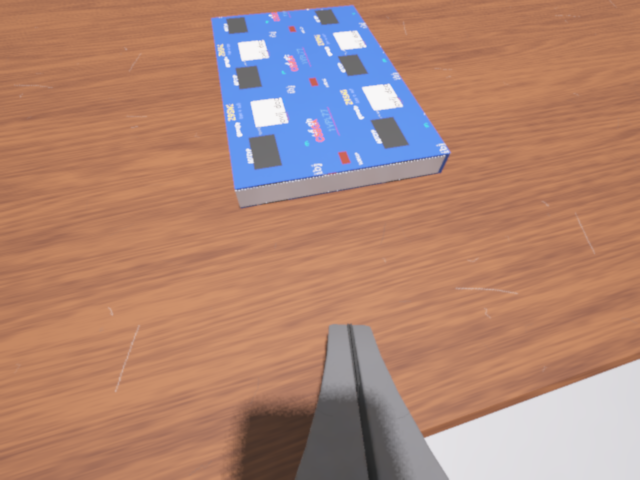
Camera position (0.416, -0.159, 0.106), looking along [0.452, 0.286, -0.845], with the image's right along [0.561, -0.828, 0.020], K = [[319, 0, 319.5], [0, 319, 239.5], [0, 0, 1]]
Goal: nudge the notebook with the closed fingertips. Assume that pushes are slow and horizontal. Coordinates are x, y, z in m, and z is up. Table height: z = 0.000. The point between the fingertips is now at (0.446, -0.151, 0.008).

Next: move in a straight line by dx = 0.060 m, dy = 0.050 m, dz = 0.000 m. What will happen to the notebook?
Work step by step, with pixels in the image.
The push goes from (348, 330) to (322, 153).
In the image, it goes mostly up.
The center of mass is at (309, 84).
The push's line passes through the center of mass.
Pushing up, through the center of mass, slides it with almost no turn.
Answer: It slides along with almost no turn.
